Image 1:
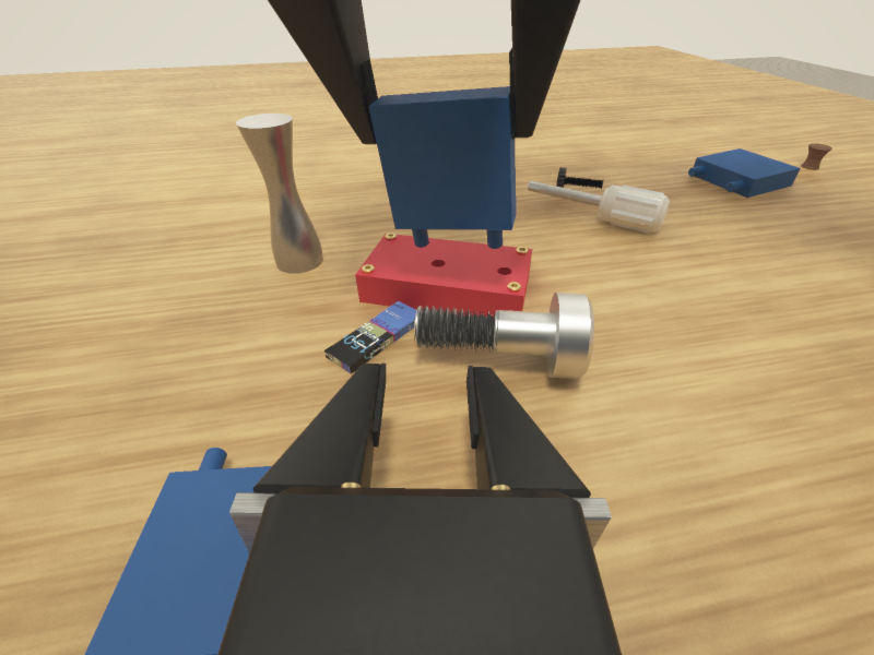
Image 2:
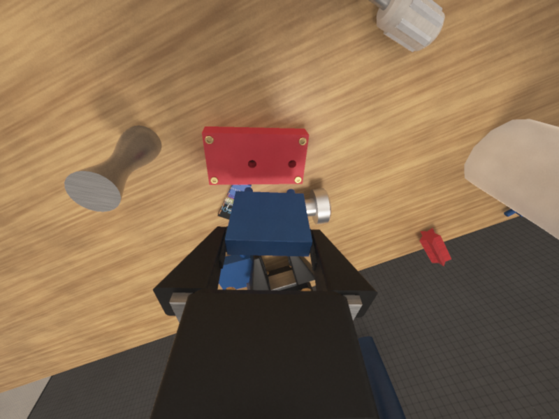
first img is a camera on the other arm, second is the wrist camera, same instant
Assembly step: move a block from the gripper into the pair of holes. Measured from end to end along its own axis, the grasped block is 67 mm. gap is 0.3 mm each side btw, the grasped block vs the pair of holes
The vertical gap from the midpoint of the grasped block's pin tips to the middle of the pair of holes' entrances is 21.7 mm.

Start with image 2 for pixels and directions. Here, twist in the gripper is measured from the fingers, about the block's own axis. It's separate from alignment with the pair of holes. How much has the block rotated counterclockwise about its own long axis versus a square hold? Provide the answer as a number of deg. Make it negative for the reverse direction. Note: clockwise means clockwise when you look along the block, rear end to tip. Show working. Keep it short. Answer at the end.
Across its tip, its midline runs from (244, 190) to (294, 192)
Square in the fingers, that would run from (244, 190) to (294, 192)
So it's rolled about 0°
Answer: 0
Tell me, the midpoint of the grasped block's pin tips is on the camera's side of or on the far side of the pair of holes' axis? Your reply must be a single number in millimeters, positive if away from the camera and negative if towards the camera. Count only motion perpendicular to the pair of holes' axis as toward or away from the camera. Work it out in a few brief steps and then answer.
Image 2: tip at (269, 191), pair of holes at (272, 164)
Image 1: tip at (457, 244), pair of holes at (470, 267)
Let g be the gap along the axis, d the offset away from image 2's camera, and s the offset to the right in image 2
s ≈ -7.3 mm
In image 2 it looks 22.2 mm out along the axis: 0.43 g + 0.9 d + 0.04 s = 22.2
In image 1 it looks 10.7 mm out along the axis: 0.85 g - 0.52 d + 0.02 s = 10.7
Solving: g = 21.7 mm, d = 14.6 mm
Answer: 14.6
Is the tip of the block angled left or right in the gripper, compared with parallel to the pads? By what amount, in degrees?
0°
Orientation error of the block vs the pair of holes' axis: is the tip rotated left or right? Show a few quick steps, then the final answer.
Tip at (269, 191)
50 mm back along its center line: (269, 230)
If it were straight, that would be at (276, 227)
The difference has a component of 7.6 px left
At about 1.4 px/mm, that's 7.6 / 1.4 = 5.4 mm
Its rear end leans asin(5.4 / 50) = 6° that way, so its tip points right
Answer: Right
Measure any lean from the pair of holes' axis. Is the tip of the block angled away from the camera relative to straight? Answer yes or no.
no
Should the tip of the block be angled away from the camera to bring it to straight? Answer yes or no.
yes
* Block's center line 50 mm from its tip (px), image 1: (445, 141)
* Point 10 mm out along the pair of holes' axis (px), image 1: (471, 251)
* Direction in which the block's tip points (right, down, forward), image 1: [0.12, 0.74, 0.66]
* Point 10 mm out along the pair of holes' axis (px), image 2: (273, 168)
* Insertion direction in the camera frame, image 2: [-0.12, -0.60, 0.79]
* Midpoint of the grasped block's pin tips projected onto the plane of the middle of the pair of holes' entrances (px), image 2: (267, 179)
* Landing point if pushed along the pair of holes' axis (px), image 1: (457, 281)
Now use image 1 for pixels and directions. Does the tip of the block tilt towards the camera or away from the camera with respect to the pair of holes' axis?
Away
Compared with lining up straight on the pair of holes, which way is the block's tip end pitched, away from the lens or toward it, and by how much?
Away from the lens, 2°
